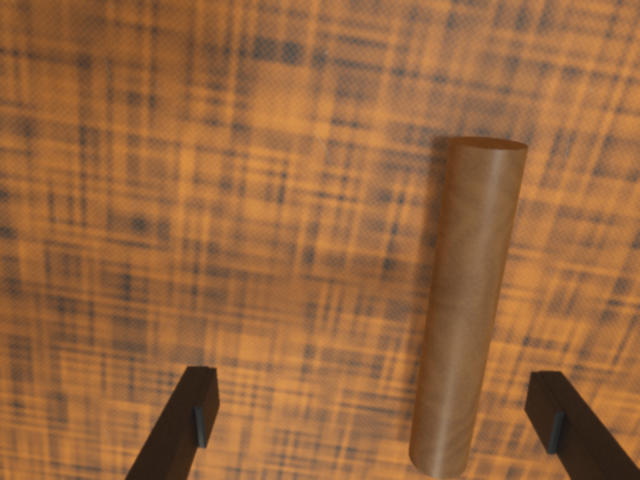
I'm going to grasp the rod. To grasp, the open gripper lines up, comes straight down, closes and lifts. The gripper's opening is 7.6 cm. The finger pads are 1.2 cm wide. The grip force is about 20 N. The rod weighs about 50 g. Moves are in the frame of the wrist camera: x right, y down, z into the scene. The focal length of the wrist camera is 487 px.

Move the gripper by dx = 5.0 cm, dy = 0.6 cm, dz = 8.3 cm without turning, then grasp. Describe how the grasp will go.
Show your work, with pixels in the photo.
Open fingertips: [379, 341] and [562, 343]
Their height above the table: 1.5 cm
Way in: clear.
The fingers overlap it by 1.2 cm from their tips.
Width at the pads: 2.6 cm
Once gripped, the pads press on it about 10° from head-on.
Weight: about 50 g
Center of mass: [459, 320], 1.0 cm horizontally from the middle of where it's gripped
The pads can hold that.
Answer: It's held firmly, and lifts cleanly.

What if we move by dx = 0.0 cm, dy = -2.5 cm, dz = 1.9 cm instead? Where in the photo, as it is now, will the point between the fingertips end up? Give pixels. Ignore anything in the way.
[364, 281]

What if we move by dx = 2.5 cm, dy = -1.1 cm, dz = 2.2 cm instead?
[446, 327]
